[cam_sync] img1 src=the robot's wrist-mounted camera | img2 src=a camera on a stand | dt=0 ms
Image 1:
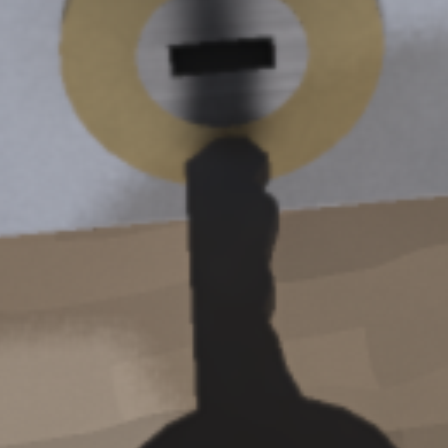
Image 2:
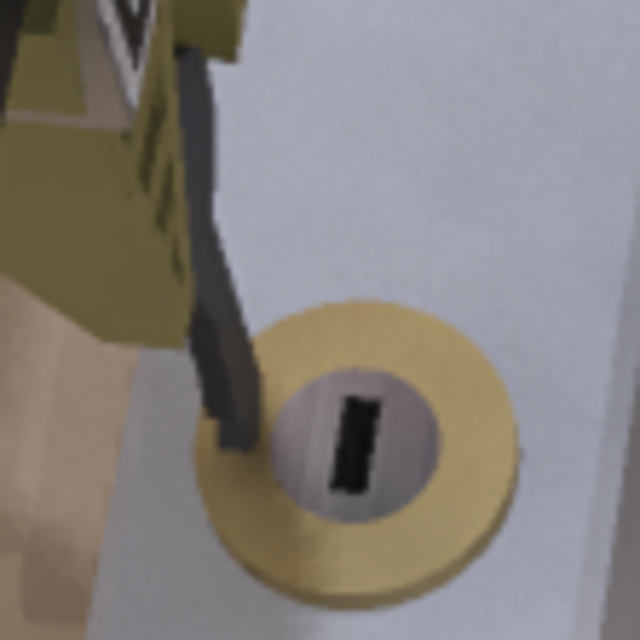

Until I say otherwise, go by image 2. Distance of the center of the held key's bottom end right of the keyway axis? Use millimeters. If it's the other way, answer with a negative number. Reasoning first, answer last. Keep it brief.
Leading end at (243, 434), keyway at (355, 445)
Gap along the axis ≈ 0.1 mm
Pushed straight in, it lands at (244, 435)
Its miss has a component of 103.9 px left
Scale that way ≈ 12.33 px/mm
Offset = 103.9 / 12.33 = 8.4 mm
So: -8.4
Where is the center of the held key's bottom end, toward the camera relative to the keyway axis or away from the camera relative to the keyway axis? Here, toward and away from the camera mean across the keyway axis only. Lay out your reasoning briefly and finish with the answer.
Image 2: leading end at (243, 434), keyway at (355, 445)
Image 1: leading end at (232, 148), keyway at (222, 56)
Let g be the gap along the axis, d the offset away from image 2's camera, and s the offset to the right in image 2
s ≈ -8.4 mm
In image 2 it looks 3.0 mm out along the axis: 0.46 g + 0.89 d + 0.02 s = 3.0
In image 1 it looks 0.1 mm across the axis (right is positive): -0.91 d - 0.41 s = 0.1
Solving: g = -0.2 mm, d = 3.7 mm
So: away
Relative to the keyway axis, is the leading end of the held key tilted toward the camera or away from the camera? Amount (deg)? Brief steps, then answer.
Leading end at (243, 434)
20 mm back along its center line: (206, 317)
If it were straight, that would be at (206, 317)
The difference has a component of 0.0 px toward the camera
At about 11.63 px/mm, that's 0.0 / 11.63 = 0.0 mm
Its rear end leans asin(0.0 / 20) = 0° that way
So: 0°
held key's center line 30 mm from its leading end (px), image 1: (255, 407)
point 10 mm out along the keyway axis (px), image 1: (228, 127)
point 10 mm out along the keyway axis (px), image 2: (340, 388)
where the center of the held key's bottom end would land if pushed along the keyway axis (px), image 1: (232, 147)
